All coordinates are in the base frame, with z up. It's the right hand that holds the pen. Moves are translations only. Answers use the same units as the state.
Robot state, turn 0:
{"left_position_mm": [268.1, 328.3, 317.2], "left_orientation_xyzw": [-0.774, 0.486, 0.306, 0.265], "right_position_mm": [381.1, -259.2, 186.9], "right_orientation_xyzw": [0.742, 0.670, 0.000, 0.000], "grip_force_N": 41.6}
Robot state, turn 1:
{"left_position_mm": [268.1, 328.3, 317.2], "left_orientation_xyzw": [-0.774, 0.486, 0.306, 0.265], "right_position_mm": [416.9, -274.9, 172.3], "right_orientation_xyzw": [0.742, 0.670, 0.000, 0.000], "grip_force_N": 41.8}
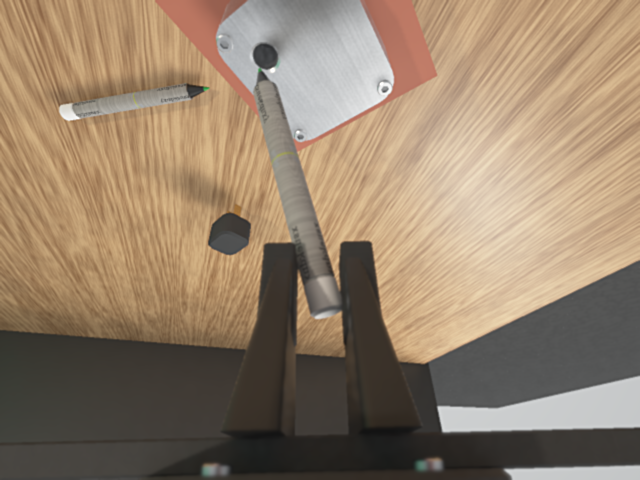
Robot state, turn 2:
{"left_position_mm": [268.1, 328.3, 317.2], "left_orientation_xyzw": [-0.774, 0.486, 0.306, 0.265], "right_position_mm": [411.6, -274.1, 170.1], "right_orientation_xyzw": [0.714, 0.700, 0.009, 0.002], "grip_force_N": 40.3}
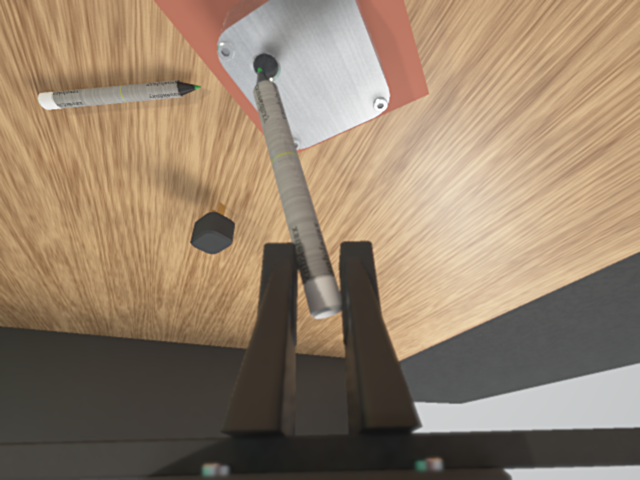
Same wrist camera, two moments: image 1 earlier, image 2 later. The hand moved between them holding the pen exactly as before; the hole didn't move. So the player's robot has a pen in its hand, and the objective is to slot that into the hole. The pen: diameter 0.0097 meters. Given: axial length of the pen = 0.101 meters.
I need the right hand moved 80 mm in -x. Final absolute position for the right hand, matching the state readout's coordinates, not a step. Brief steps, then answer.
Now at [411.6, -274.1, 170.1]
Move by [-80.0, 0.0, 0.0]
x: 411.6 - 80.0 = 331.6
y: -274.1 + 0.0 = -274.1
z: 170.1 + 0.0 = 170.1
So: [331.6, -274.1, 170.1]
